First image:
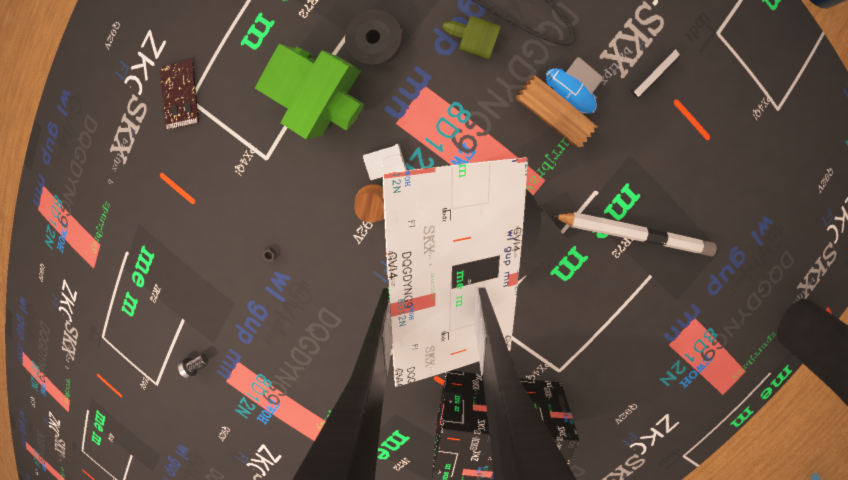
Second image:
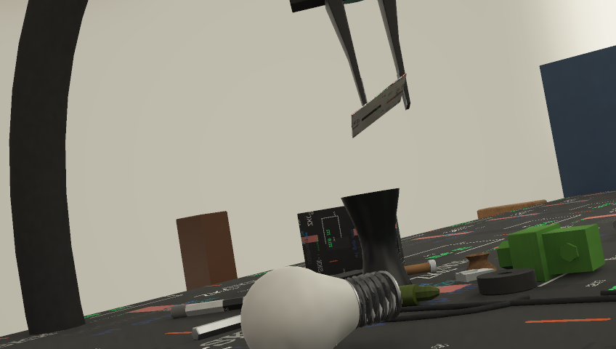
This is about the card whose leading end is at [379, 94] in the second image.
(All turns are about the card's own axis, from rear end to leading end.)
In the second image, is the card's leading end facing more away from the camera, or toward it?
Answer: Toward

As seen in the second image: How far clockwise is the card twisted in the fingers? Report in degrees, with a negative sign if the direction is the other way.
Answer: -25

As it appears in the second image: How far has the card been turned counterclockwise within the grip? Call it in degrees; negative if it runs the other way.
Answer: 25
